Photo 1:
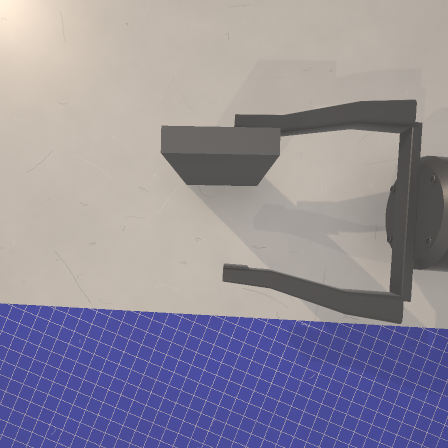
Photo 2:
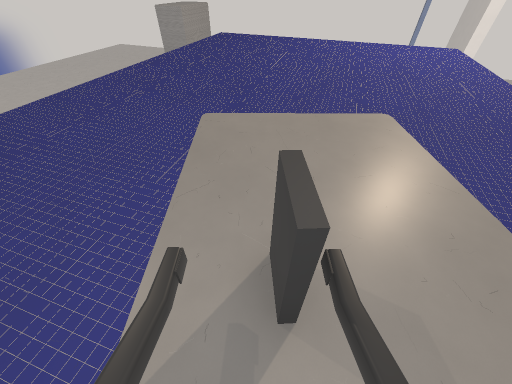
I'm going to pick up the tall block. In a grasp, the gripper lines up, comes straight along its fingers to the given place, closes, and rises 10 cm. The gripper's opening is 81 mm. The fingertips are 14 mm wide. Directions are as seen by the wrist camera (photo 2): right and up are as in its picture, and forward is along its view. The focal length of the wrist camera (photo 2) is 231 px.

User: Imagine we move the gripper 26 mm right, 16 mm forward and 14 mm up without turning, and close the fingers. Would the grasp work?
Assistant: Yes
